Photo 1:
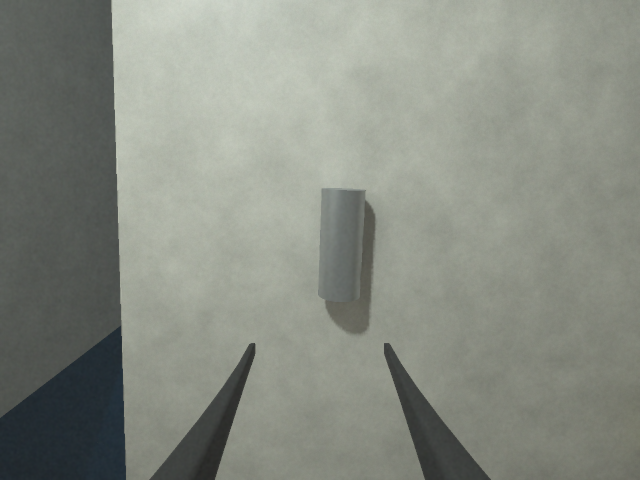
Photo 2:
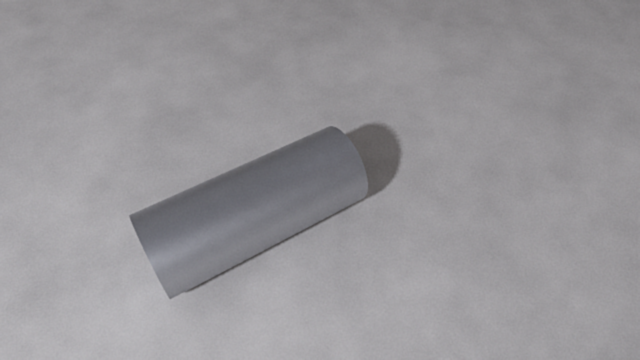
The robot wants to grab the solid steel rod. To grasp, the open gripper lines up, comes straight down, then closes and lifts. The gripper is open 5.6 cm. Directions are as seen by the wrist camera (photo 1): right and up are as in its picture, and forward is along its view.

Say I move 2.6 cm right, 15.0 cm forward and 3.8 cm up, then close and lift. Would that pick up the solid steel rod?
Yes

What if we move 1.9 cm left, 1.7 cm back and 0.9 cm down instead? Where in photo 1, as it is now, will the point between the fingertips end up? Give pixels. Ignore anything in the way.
(271, 384)

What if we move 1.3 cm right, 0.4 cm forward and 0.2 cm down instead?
(348, 349)

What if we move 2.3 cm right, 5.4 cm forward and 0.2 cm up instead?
(358, 316)

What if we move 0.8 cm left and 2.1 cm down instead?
(302, 395)
